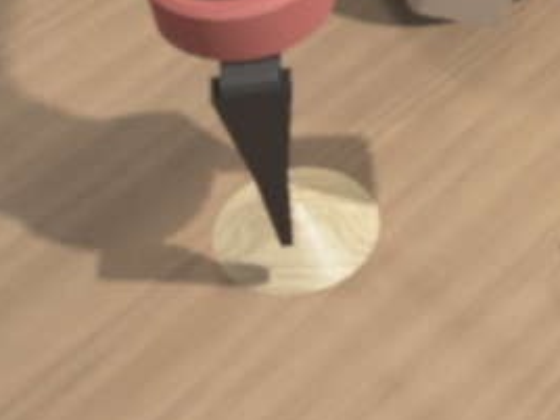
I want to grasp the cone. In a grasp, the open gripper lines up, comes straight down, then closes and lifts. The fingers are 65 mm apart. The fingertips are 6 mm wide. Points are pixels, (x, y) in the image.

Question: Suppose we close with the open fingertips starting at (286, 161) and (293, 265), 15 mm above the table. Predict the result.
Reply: It slips out of the fingers as they lift.
